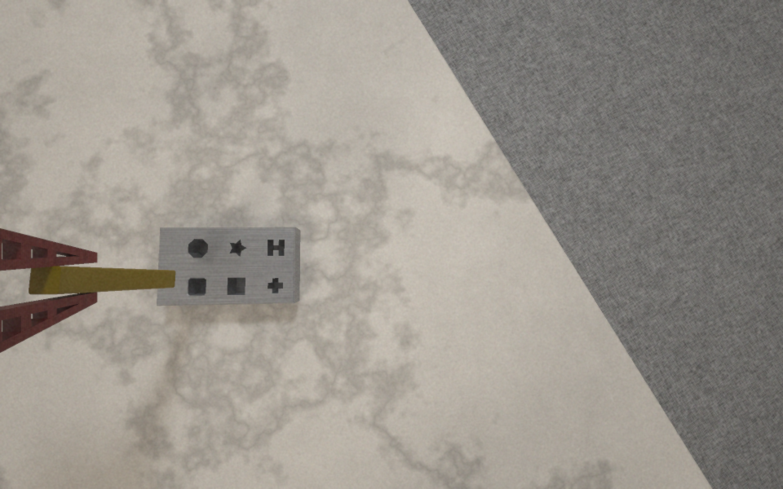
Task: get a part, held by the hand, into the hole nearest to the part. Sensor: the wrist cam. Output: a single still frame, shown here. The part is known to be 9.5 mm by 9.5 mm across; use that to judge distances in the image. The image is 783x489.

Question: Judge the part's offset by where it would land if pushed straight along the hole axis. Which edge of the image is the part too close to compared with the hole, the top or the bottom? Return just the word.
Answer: top

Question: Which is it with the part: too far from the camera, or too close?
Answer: Too far from the camera, 5 mm.

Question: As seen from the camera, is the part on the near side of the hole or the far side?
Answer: far
